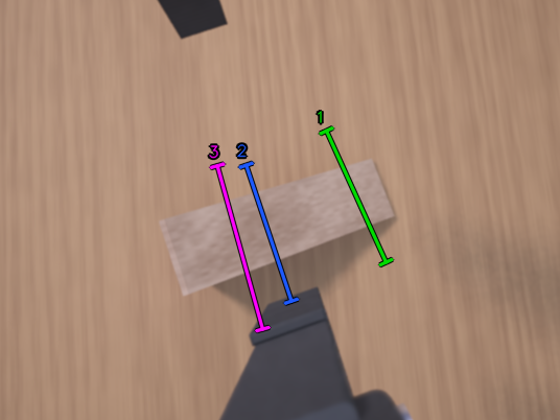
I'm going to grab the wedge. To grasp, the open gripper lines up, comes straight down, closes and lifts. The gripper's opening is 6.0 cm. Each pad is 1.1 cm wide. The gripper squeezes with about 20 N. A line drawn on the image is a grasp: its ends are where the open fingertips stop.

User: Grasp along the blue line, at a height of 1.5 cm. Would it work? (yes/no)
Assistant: yes
